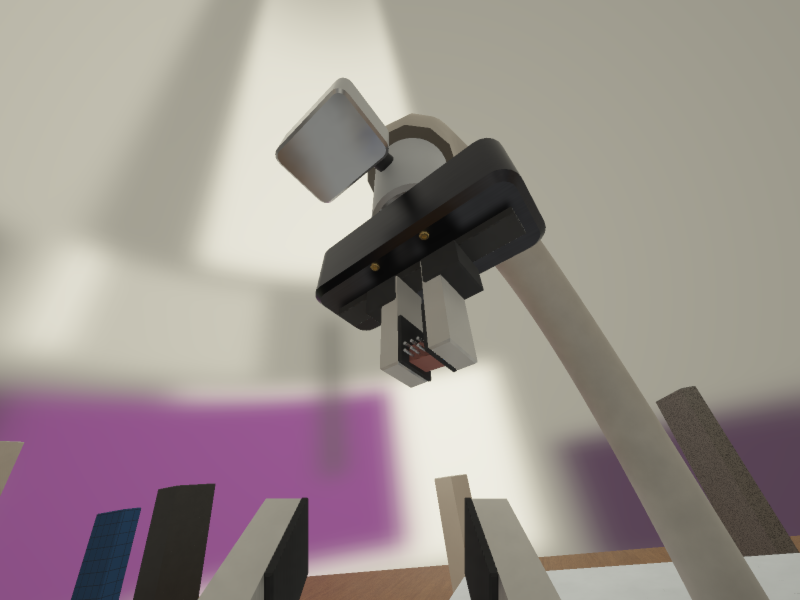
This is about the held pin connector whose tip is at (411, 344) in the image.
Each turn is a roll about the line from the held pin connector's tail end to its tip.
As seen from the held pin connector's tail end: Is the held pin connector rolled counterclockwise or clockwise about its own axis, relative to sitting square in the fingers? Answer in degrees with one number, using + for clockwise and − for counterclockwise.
-3
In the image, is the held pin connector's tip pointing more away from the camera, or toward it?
Toward
